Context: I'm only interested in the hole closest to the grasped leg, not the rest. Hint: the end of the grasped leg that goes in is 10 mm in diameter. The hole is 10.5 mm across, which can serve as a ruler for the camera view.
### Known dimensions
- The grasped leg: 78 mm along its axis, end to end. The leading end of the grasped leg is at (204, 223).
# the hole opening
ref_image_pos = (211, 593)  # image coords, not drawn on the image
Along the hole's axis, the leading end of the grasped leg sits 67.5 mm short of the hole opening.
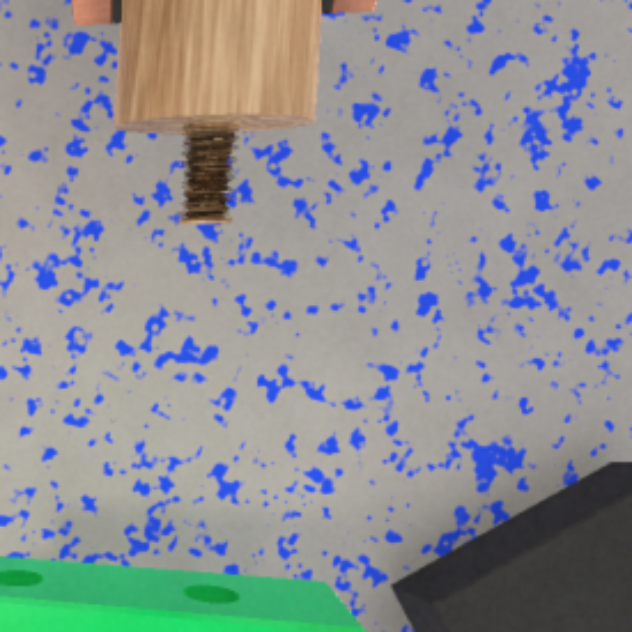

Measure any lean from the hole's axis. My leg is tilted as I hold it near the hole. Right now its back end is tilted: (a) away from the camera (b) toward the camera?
b
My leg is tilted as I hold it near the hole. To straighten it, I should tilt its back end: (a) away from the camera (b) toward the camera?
a
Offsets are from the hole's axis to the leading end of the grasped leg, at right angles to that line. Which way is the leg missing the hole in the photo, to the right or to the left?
It's missing it to the left.
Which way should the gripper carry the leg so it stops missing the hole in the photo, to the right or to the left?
It should carry it to the right.
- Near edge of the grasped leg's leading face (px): (204, 224)
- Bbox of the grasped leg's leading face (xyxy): [177, 222, 232, 224]
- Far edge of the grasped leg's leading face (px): (205, 222)
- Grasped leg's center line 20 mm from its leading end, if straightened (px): (211, 104)
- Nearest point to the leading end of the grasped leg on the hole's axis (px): (234, 223)
